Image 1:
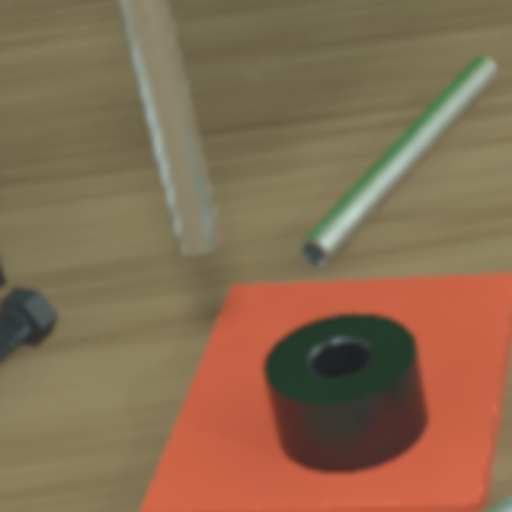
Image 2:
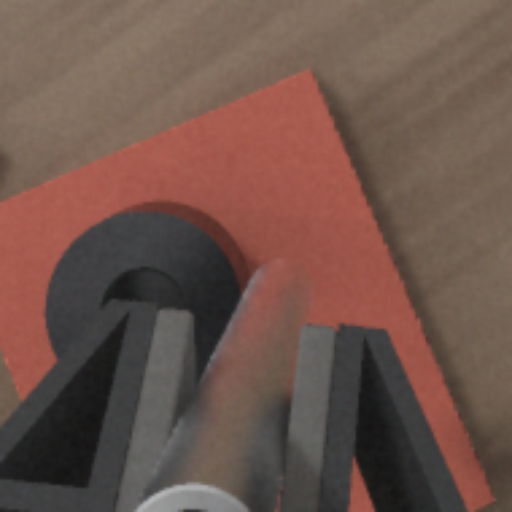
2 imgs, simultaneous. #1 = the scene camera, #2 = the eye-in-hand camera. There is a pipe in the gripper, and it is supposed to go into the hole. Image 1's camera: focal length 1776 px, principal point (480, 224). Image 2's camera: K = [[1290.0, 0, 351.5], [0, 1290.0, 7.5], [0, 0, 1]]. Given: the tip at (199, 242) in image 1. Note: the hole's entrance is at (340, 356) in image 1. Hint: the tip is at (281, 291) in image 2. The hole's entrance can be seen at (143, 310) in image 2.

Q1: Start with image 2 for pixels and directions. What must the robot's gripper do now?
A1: Shift the pipe 17.8 mm left and 5.5 mm toward the bottom of the picture. Then guide it straight in.
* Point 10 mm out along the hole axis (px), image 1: (329, 303)
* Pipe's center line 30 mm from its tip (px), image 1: (157, 63)
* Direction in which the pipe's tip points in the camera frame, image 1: [0.12, 0.85, 0.51]
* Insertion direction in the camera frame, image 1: [0.12, 0.85, 0.51]
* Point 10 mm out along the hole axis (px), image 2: (129, 326)
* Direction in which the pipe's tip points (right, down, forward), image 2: [0.00, 0.06, 1.00]
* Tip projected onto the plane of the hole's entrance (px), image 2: (291, 264)
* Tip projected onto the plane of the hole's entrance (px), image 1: (226, 353)
